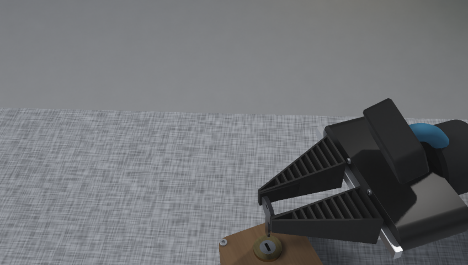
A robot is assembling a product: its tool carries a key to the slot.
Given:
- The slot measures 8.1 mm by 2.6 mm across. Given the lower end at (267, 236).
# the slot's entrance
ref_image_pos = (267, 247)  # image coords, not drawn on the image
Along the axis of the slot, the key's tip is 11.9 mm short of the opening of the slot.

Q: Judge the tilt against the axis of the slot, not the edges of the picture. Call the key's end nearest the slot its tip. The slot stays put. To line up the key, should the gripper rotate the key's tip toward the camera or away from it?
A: Rotate the tip 5.9° toward the camera.
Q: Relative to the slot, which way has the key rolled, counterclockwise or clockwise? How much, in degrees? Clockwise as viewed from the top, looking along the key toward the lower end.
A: Hard to tell from this view: probably between 18.0° clockwise and 13.0° counterclockwise. A closer look or another angle would help.
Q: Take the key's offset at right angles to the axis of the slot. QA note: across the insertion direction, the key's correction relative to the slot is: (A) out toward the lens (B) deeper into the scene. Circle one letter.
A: A
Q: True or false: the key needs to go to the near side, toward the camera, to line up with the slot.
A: True
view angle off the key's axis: 27.5°
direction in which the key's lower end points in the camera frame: [0.04, 0.63, 0.78]
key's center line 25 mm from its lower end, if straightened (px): (268, 218)
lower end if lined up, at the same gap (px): (267, 239)
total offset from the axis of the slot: 2.7 mm
